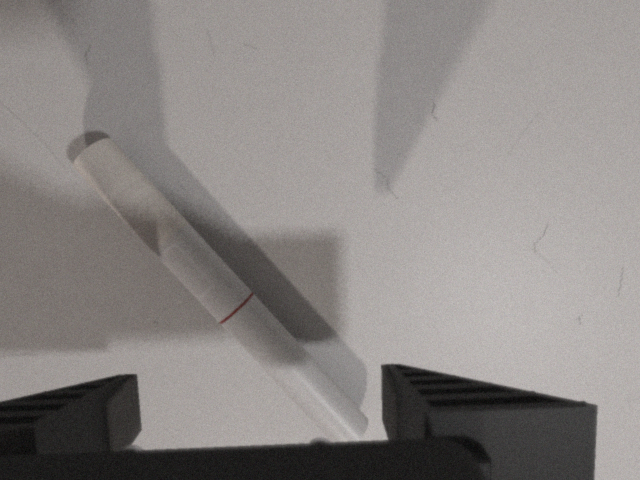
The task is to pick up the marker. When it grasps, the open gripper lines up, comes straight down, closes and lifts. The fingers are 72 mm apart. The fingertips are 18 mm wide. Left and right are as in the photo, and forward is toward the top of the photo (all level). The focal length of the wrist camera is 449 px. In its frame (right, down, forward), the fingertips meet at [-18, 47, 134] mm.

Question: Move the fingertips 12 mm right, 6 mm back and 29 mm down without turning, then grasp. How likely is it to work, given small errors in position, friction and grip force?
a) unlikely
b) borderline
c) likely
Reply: a

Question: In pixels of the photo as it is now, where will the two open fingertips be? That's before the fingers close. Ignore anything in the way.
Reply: [204, 378] and [401, 370]

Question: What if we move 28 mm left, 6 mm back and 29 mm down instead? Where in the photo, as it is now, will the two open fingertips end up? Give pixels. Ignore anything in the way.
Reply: [93, 378] and [292, 371]

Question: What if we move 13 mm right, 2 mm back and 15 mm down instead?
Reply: [196, 385] and [413, 376]

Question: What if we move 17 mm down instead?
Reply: [159, 377] and [373, 368]

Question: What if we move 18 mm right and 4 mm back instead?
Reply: [201, 412] and [441, 402]

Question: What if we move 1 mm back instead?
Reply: [140, 404] and [381, 394]

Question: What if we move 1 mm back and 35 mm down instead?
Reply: [175, 360] and [366, 352]
